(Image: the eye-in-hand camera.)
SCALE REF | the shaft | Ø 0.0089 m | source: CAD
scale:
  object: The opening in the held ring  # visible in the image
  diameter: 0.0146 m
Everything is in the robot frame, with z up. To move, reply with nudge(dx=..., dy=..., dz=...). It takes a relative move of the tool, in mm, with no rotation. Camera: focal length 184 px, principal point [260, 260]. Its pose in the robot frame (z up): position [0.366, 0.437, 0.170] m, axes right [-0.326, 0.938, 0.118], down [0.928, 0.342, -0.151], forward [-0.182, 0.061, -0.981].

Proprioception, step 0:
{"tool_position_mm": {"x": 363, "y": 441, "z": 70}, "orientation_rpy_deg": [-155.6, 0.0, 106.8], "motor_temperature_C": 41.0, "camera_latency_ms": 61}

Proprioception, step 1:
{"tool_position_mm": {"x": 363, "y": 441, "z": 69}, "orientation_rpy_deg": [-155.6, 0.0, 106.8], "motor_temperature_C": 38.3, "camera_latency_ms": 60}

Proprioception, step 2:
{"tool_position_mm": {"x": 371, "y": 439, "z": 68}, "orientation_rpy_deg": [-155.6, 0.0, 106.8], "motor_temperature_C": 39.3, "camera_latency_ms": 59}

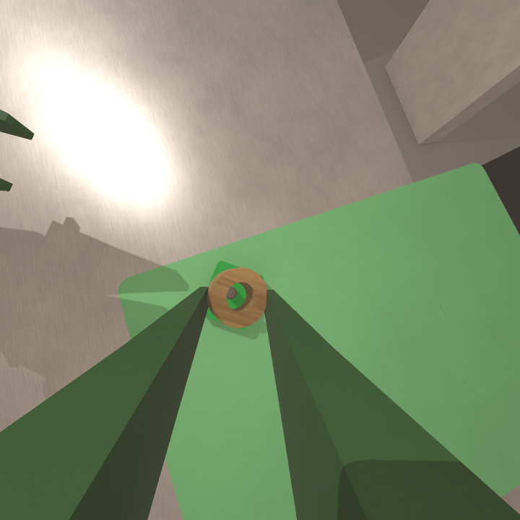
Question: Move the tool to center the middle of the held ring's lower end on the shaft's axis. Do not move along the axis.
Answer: nudge(dx=1, dy=-3, dz=0)
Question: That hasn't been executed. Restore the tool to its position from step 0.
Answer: nudge(dx=-8, dy=2, dz=2)
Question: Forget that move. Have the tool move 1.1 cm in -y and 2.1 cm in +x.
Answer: nudge(dx=21, dy=-11, dz=0)
